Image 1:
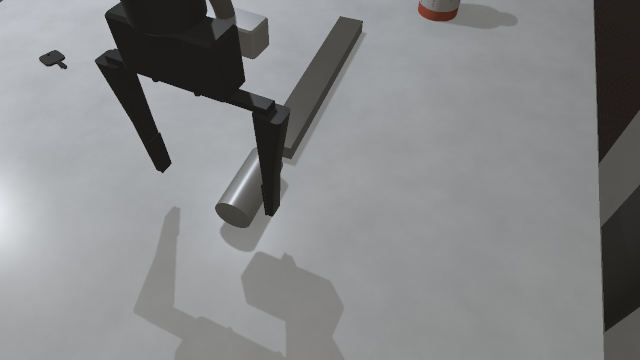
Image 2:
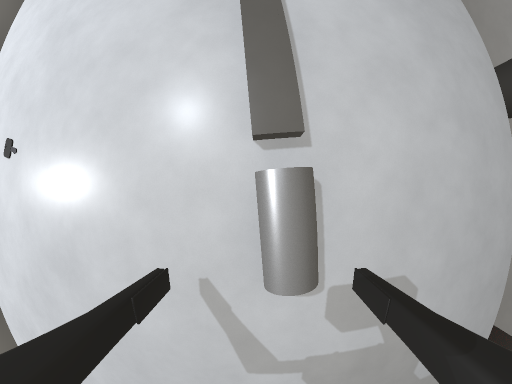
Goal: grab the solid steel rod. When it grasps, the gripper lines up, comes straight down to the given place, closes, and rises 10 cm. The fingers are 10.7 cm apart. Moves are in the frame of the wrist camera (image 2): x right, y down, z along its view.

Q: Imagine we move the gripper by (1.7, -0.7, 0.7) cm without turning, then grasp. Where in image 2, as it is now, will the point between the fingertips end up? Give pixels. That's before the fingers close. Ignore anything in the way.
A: (290, 267)

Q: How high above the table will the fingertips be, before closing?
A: 2.9 cm

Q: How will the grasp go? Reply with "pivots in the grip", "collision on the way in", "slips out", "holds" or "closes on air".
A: slips out
